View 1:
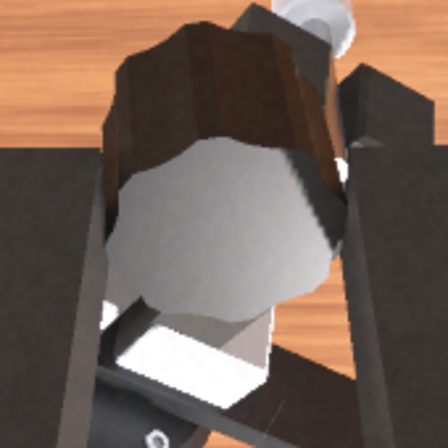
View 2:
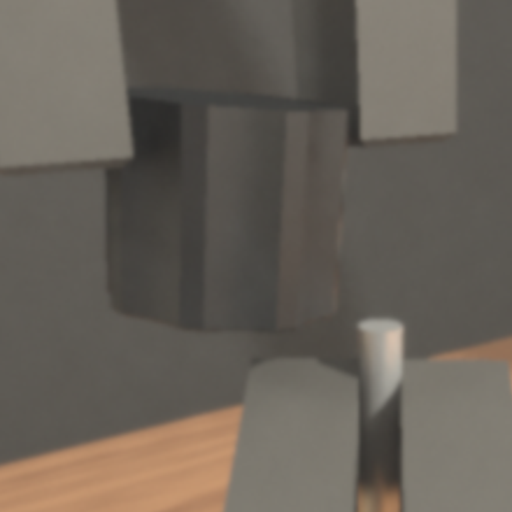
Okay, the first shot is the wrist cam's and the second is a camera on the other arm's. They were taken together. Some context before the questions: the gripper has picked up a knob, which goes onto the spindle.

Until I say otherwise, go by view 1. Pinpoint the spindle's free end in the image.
[329, 172]
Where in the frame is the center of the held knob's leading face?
[210, 114]
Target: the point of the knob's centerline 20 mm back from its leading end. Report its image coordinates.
[224, 216]
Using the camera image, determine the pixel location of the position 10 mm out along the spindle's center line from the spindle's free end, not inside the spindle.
[334, 220]
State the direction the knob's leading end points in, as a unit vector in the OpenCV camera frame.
[-0.06, -0.67, 0.74]
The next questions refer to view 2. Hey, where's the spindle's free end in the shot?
[380, 325]
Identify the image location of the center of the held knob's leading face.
[221, 302]
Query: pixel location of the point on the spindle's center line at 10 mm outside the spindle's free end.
[381, 243]
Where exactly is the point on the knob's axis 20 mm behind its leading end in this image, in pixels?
[226, 130]
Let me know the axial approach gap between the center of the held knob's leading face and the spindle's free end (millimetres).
2.3 mm
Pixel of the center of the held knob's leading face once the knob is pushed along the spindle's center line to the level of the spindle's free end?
[222, 321]
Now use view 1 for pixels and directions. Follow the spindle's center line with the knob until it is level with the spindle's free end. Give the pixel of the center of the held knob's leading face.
[210, 104]
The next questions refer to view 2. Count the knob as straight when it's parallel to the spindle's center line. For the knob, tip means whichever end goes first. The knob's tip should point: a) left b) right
b
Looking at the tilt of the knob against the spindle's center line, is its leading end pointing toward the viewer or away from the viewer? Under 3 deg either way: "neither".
neither
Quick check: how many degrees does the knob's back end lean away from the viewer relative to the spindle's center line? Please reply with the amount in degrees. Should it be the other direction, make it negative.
2
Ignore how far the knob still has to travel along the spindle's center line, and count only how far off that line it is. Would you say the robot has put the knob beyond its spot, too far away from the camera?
Yes
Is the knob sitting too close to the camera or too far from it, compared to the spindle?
Too far
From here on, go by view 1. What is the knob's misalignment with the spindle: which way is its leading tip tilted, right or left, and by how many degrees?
Left, 5 degrees
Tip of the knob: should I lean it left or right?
Right.
